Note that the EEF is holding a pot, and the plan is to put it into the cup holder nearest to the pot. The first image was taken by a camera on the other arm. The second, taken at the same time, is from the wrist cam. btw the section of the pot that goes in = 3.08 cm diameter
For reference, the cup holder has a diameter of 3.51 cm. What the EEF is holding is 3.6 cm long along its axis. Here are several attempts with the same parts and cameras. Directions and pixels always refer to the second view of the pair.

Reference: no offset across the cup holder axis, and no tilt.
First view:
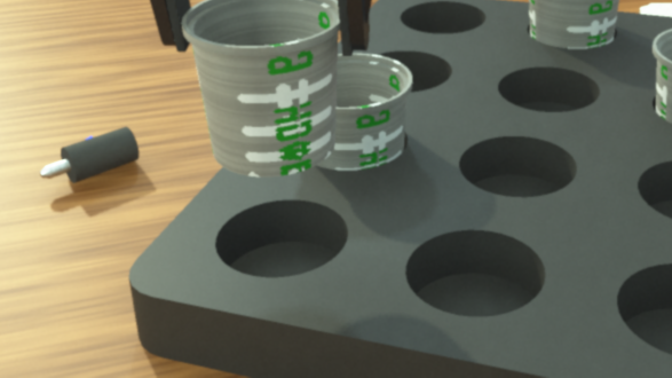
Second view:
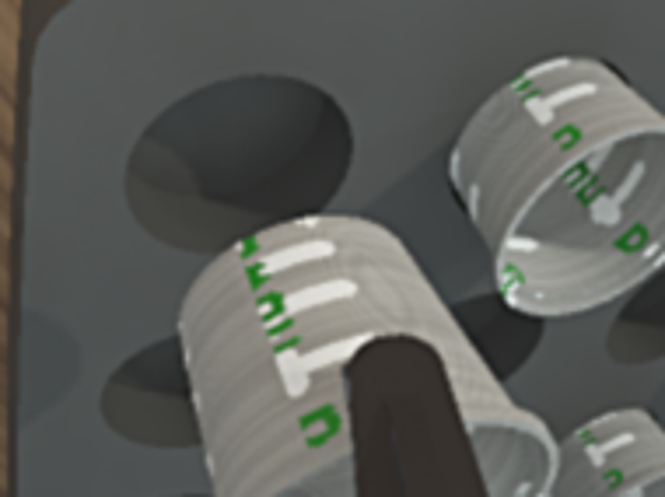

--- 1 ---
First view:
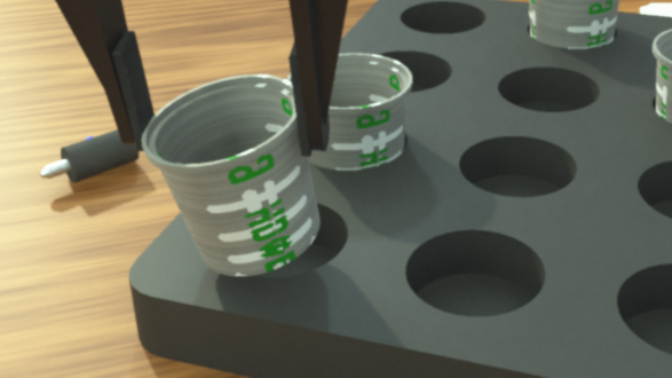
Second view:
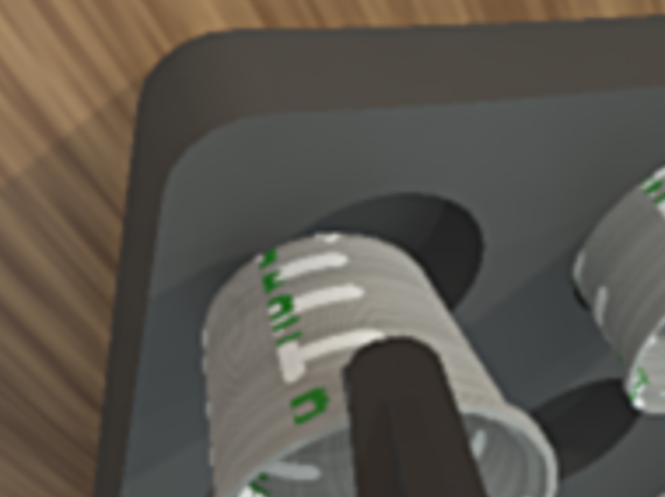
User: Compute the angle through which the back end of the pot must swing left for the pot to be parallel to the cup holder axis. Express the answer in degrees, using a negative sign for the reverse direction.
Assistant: -2.7

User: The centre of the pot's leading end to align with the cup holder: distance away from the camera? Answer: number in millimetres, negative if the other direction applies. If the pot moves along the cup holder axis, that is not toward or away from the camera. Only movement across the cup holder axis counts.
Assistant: 5.4

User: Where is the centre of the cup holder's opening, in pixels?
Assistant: (370, 285)

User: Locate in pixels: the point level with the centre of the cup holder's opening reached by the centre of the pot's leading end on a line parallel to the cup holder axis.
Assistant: (303, 288)
